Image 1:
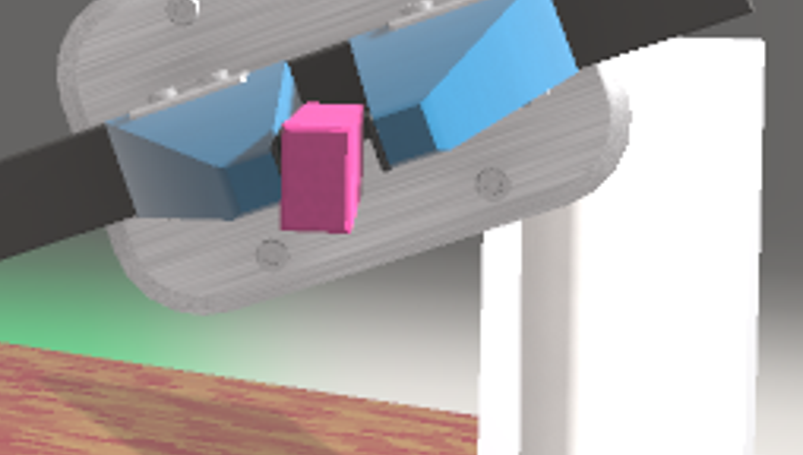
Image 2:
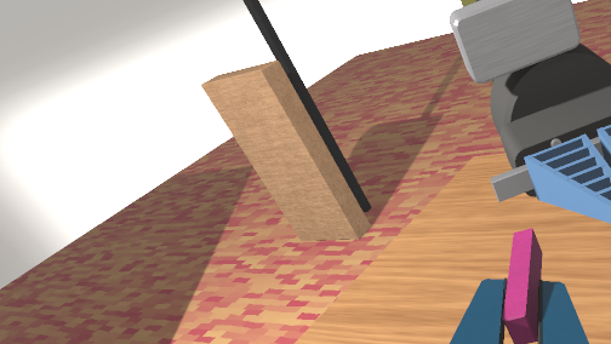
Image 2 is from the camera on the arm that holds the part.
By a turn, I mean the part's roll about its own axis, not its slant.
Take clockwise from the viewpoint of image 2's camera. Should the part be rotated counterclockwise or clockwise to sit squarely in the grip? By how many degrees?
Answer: Clockwise, 21 deg
